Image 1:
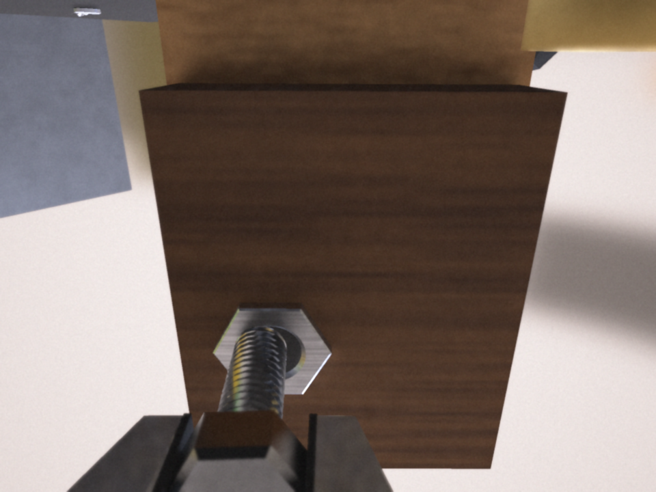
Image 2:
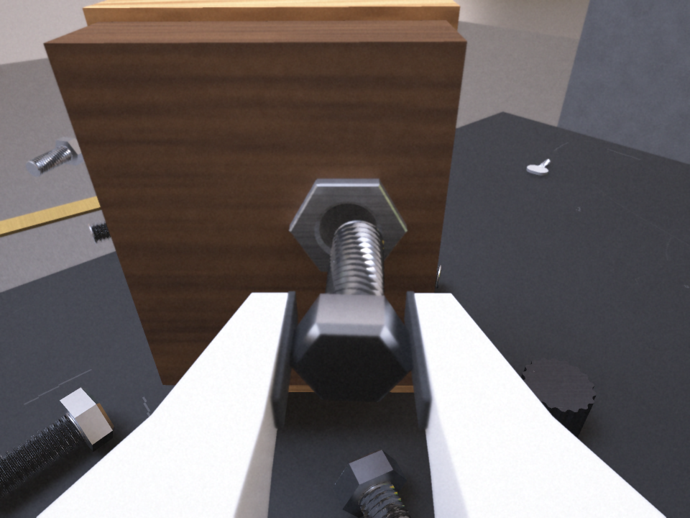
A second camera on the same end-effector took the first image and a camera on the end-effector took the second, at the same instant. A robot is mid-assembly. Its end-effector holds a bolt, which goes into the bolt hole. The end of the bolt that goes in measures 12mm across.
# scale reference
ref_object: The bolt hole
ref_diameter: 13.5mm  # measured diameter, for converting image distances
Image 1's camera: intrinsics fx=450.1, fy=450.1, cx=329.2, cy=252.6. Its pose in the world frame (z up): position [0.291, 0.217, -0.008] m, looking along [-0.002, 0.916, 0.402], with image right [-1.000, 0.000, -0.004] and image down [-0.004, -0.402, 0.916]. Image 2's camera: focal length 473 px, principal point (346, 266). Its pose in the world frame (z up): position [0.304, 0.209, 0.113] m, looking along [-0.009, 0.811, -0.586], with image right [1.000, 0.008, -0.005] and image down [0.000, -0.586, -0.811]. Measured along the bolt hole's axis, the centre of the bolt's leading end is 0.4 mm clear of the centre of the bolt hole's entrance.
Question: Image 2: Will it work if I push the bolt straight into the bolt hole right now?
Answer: No. Tilt the bolt's rear end 3° right, pivoting on its tip. Shift the bolt 2 mm left and 2 mm toward the camera. Then guide it straight in.

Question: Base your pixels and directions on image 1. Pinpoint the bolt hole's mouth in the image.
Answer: (272, 354)

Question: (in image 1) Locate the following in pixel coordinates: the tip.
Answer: (261, 347)

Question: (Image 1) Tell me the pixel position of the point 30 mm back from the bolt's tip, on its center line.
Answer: (244, 452)

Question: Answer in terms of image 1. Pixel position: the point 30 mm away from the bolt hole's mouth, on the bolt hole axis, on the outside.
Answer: (251, 462)

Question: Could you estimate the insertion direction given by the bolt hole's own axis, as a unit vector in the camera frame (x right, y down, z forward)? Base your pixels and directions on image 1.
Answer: [0.00, -0.40, 0.92]

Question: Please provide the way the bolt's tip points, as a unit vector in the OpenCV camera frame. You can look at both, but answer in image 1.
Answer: [-0.05, -0.39, 0.92]

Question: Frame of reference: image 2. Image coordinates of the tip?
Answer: (358, 240)

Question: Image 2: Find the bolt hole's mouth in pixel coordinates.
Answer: (348, 231)

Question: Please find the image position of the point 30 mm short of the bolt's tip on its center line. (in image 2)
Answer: (352, 332)

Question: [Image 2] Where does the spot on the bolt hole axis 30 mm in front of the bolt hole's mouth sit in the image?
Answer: (347, 320)

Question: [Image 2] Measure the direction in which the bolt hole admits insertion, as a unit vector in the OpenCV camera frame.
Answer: [0.01, -0.59, 0.81]

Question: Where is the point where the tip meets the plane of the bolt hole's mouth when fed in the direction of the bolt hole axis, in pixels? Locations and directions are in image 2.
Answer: (358, 239)

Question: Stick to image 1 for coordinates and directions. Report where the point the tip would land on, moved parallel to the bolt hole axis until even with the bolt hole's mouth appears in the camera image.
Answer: (261, 346)
